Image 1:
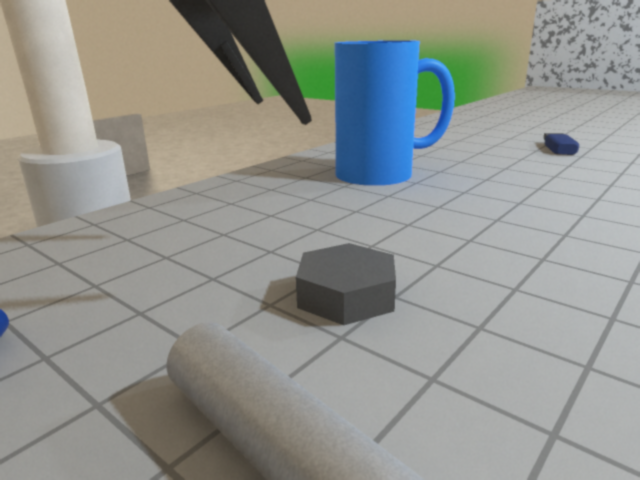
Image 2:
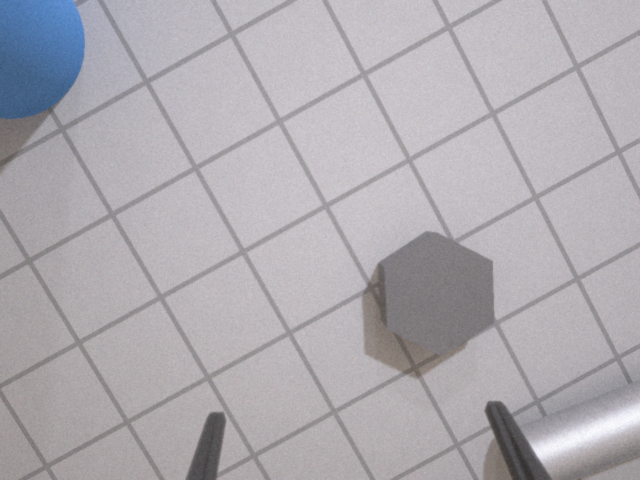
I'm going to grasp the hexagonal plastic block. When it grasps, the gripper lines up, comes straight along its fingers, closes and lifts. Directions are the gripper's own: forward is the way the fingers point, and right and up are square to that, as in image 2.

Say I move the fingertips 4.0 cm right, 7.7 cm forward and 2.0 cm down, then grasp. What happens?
It's held firmly, and lifts cleanly.
